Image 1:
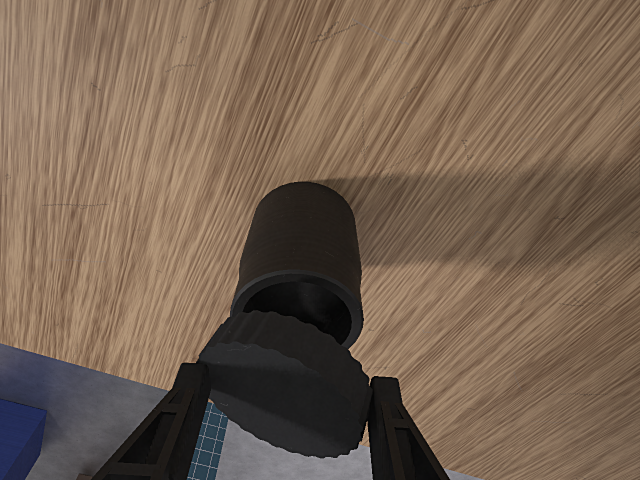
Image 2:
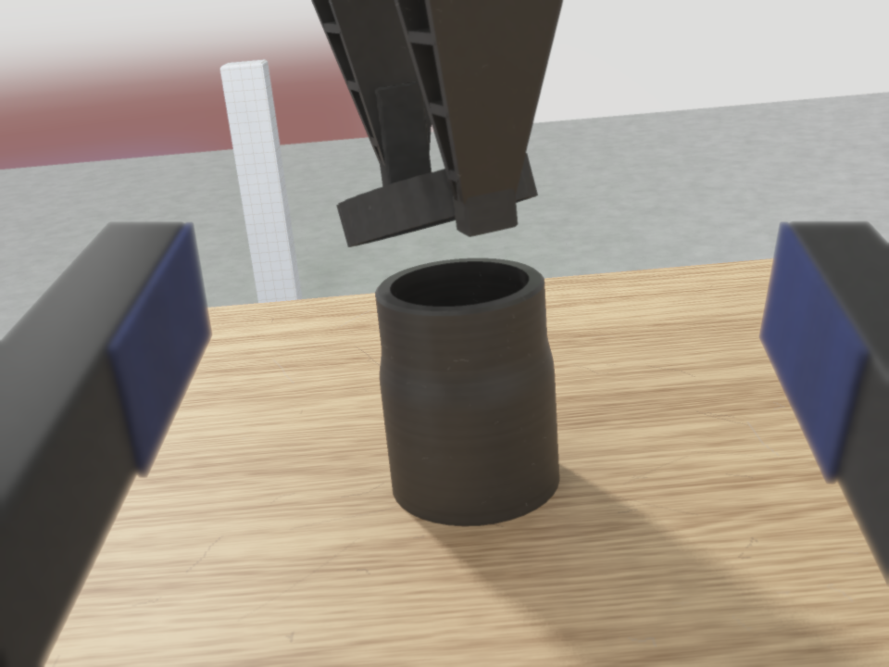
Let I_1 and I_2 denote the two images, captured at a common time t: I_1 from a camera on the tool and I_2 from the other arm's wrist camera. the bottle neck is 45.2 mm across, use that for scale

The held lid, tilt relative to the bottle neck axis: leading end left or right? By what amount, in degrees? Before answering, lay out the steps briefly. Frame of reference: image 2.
Leading end at (442, 221)
10 mm back along its center line: (432, 184)
If it were straight, that would be at (439, 183)
The difference has a component of 7.0 px left
At about 3.9 px/mm, that's 7.0 / 3.9 = 1.8 mm
Its back end leans asin(1.8 / 10) = 10° that way, so its leading end points right
Answer: 10 deg right

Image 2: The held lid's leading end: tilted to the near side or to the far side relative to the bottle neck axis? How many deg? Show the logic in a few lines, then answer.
If it were straight, the held lid would be seen about 75° from end-on
It's seen about 91° from end-on
Its back end leans 91 - 75 = 16° to the far side, so its leading end points to the near side
Answer: 16 deg to the near side

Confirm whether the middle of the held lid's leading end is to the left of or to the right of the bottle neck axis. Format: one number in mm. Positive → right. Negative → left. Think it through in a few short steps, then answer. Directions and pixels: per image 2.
Leading end at (442, 221), bottle neck at (459, 282)
Gap along the axis ≈ 16.9 mm
Pushed straight on, it lands at (448, 283)
Its miss has a component of 11.0 px left
Scale that way ≈ 3.77 px/mm
Offset = 11.0 / 3.77 = 2.9 mm
Answer: -2.9

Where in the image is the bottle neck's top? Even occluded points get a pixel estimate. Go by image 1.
(296, 323)

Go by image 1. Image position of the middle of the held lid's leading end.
(289, 372)

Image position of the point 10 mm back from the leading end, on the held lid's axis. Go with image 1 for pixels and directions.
(276, 401)

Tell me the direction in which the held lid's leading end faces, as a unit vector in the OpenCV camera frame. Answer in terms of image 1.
[0.34, -0.54, 0.77]

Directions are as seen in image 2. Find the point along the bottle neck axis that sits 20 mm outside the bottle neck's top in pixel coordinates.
(453, 208)

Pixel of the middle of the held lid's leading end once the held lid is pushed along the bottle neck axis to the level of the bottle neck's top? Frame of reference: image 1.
(293, 329)

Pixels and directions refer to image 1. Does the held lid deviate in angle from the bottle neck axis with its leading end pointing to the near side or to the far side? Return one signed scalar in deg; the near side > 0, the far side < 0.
+4

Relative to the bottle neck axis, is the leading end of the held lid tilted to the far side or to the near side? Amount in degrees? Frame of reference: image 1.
4 deg to the near side

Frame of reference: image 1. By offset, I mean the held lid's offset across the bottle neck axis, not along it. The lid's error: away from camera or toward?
Away from the camera.

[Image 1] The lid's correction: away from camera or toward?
Toward the camera.
